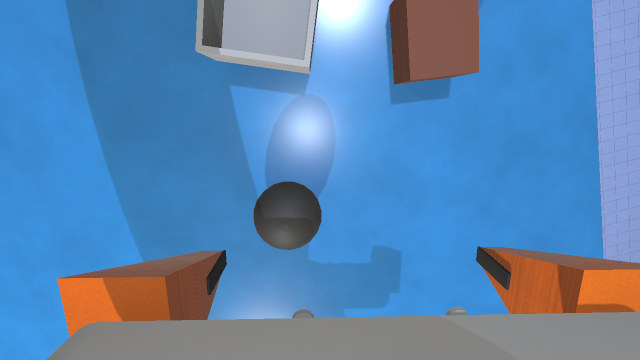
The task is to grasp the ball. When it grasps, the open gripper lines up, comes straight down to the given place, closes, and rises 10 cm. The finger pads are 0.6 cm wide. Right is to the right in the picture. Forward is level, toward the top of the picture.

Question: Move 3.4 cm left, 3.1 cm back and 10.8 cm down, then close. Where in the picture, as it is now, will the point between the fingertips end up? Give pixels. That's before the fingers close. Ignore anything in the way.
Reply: [286, 226]

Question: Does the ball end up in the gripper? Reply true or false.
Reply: false
